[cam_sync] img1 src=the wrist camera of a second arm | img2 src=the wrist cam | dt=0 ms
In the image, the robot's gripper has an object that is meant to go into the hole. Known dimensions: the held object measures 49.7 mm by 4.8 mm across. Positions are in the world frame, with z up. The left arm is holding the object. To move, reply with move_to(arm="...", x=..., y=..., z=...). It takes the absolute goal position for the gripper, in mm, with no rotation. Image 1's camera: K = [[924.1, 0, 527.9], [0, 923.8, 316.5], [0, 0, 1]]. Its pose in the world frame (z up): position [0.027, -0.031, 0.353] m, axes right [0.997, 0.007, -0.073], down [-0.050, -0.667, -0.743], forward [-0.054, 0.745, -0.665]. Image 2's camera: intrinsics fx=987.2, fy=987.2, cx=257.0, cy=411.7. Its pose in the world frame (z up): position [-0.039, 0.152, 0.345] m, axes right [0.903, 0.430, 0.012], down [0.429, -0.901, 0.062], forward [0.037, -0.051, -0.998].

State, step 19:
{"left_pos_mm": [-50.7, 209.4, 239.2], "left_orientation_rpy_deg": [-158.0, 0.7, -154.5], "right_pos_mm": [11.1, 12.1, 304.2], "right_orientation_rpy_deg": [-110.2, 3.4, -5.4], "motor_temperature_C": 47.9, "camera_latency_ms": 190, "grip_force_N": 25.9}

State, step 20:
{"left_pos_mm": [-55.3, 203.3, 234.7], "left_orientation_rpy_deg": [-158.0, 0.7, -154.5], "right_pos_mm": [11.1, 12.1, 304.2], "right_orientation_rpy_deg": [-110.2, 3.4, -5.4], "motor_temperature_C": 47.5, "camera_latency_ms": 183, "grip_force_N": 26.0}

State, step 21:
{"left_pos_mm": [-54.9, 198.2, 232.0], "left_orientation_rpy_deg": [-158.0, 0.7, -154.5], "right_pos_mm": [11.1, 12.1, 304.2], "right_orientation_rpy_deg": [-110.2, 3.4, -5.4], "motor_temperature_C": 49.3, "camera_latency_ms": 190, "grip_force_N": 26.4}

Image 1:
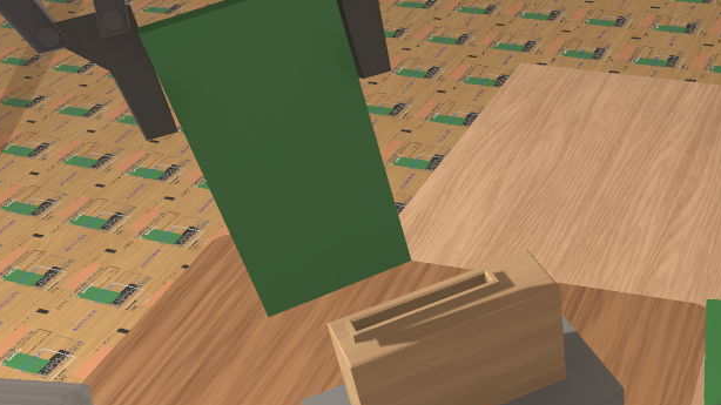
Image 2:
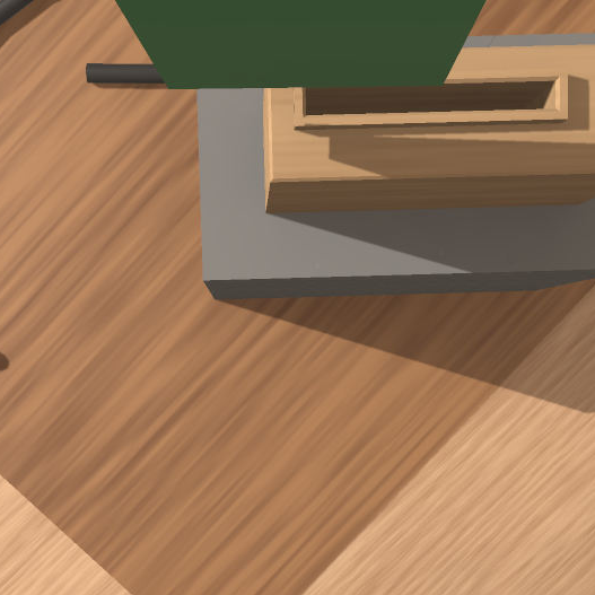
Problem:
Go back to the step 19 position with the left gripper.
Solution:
move_to(arm="left", x=-50.7, y=209.4, z=239.2)
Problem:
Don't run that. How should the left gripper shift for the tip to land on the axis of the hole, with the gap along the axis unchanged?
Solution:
move_to(arm="left", x=-31.2, y=210.3, z=232.0)
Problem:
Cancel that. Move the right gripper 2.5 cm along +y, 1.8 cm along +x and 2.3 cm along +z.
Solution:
move_to(arm="right", x=29.1, y=37.1, z=327.2)
